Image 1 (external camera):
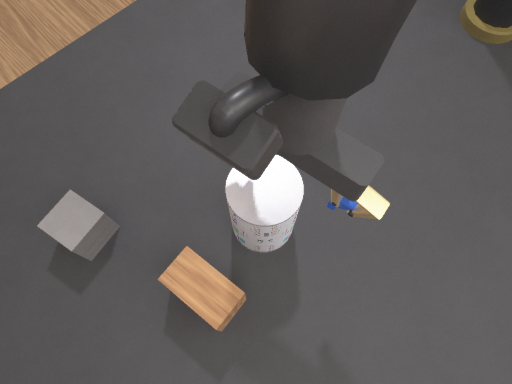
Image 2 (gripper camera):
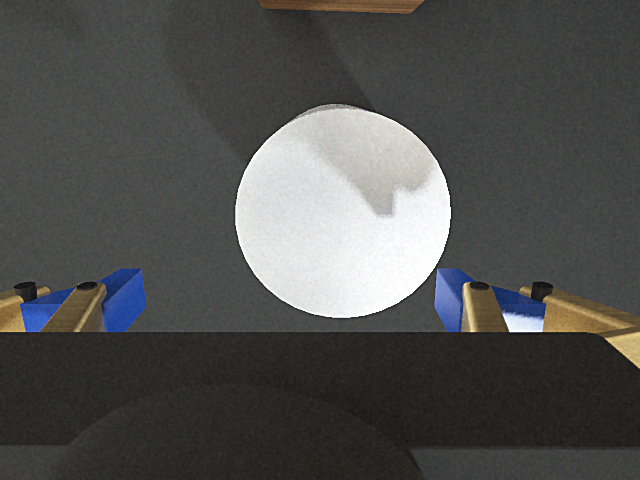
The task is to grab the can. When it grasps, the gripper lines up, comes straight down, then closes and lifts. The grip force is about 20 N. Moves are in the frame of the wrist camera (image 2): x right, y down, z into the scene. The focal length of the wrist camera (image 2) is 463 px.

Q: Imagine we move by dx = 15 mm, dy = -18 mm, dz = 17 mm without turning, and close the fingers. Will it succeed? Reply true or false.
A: false

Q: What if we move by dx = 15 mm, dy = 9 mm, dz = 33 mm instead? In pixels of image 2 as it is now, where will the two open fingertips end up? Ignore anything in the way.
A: [220, 302] and [454, 302]

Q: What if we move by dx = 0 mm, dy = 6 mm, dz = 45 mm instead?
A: [188, 292] and [406, 292]

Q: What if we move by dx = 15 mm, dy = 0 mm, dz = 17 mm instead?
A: [210, 282] and [468, 282]

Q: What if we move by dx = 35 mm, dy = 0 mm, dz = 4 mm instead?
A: [268, 287] and [552, 286]

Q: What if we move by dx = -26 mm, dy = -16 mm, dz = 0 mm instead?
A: [54, 232] and [345, 232]

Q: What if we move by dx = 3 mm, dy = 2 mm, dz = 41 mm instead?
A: [192, 282] and [414, 282]

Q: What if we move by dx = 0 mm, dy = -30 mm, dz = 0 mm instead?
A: [144, 184] and [435, 183]

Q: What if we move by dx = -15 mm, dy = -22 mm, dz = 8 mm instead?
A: [103, 214] and [378, 213]
